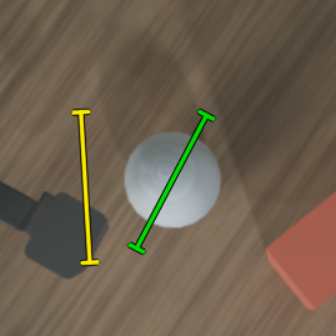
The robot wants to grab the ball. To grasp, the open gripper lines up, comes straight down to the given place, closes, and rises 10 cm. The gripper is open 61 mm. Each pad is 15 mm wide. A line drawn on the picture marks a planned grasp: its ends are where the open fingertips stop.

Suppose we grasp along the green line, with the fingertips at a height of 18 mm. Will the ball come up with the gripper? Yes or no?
Yes
